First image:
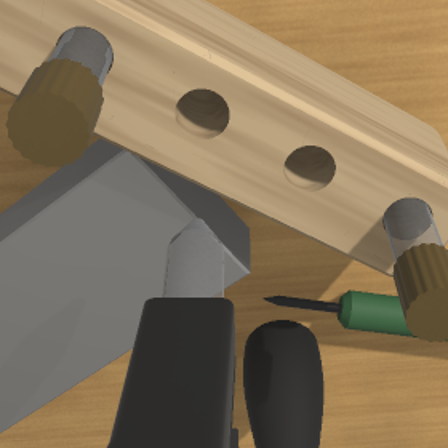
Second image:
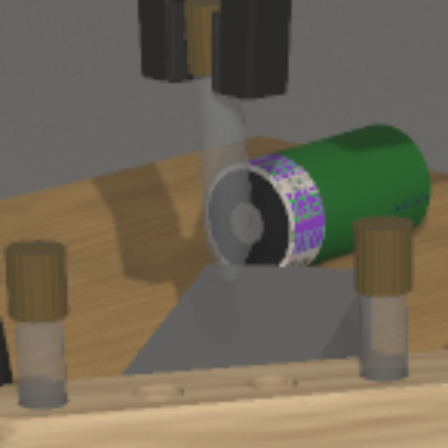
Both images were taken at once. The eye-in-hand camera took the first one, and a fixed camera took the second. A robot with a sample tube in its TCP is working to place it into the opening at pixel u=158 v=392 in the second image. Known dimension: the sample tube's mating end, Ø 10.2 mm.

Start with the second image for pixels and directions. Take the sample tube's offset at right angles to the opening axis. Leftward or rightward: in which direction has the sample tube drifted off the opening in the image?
Rightward
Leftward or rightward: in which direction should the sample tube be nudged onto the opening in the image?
Leftward
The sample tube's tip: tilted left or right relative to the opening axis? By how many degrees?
Right, 2.0 degrees
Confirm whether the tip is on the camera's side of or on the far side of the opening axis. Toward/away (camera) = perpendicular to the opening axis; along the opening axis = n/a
Far side
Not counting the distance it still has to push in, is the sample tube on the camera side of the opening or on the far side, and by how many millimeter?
On the far side, 15 mm.
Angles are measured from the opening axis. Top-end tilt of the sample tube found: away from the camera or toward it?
The top end is tilted 1.7° away from the camera.
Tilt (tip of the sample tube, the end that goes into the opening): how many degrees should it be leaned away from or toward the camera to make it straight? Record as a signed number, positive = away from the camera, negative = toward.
1.7°
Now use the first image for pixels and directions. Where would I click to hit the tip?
(197, 223)
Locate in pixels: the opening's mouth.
(309, 169)
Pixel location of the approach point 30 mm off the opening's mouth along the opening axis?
(321, 248)
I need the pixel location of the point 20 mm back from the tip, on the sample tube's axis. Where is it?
(193, 291)
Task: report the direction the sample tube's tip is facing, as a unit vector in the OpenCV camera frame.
[-0.04, -0.58, 0.81]
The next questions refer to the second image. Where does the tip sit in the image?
(231, 282)
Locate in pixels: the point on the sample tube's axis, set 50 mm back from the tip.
(217, 51)
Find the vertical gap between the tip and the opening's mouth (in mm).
20 mm
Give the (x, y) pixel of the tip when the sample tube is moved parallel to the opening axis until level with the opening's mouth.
(234, 370)
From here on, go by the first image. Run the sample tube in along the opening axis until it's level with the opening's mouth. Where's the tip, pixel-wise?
(202, 173)
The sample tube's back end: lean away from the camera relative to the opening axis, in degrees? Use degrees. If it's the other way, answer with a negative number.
2.6
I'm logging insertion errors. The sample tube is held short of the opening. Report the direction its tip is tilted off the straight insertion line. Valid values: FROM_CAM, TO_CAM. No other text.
TO_CAM
